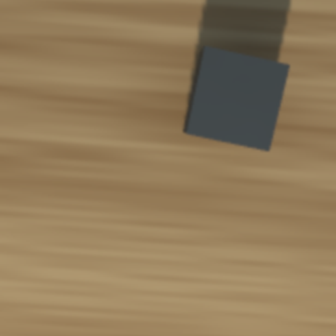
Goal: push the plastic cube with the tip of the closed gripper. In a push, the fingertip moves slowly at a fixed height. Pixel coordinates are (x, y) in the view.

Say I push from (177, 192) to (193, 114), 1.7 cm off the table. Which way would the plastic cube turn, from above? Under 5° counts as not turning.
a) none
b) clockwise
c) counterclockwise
b
